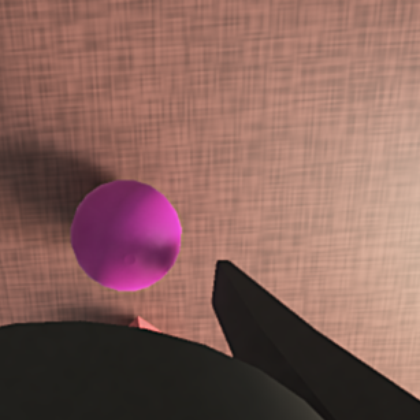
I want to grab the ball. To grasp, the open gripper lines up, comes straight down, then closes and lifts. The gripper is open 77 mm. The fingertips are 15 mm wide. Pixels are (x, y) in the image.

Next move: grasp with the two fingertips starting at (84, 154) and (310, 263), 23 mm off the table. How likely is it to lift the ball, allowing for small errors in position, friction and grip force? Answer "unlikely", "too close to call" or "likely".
unlikely
